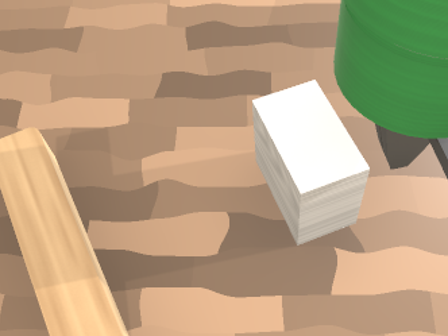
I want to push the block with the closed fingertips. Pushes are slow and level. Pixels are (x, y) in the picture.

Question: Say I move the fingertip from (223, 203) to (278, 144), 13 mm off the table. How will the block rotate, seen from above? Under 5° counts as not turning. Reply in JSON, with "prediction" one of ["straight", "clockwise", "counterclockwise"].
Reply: {"prediction": "clockwise"}
